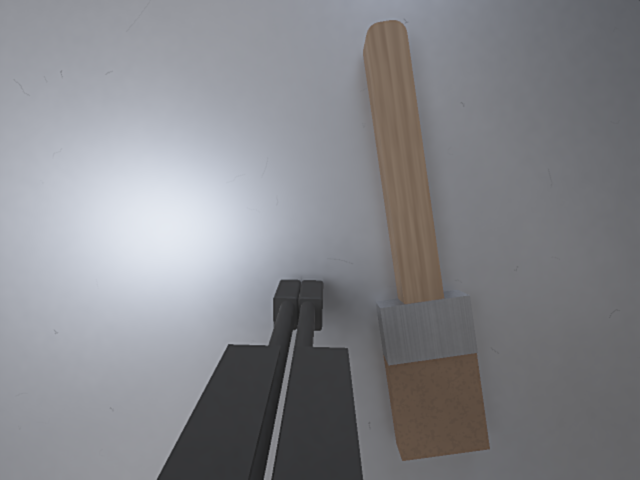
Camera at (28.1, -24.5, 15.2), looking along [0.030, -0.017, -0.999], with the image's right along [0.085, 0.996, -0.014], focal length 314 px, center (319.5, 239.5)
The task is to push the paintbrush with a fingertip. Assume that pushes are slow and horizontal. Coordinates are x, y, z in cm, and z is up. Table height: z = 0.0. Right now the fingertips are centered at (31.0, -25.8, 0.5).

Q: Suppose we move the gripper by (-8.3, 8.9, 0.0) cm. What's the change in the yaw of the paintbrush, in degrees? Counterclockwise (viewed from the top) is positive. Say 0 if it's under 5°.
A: -26
